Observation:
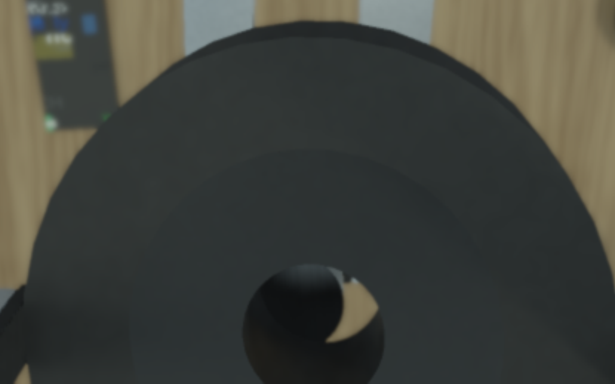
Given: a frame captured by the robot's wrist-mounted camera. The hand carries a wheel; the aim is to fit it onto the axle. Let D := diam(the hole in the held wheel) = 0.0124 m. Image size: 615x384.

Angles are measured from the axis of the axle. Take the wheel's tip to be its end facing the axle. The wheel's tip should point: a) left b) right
a
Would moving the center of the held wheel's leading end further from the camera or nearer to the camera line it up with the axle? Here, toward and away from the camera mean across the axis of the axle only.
further
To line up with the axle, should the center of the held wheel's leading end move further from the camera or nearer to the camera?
further
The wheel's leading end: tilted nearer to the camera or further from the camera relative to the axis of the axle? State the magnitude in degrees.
0°
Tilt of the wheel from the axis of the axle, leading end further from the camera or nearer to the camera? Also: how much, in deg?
0°
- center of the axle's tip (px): [297, 303]
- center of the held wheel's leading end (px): [320, 279]
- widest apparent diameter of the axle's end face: 95 px
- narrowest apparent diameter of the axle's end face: 92 px
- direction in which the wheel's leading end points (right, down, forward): [0.11, -0.03, 0.99]
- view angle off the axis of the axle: 21°
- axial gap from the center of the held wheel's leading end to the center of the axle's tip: 4.8 mm
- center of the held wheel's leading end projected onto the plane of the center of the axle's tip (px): [320, 263]
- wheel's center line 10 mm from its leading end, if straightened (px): [321, 320]
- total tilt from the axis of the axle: 3°
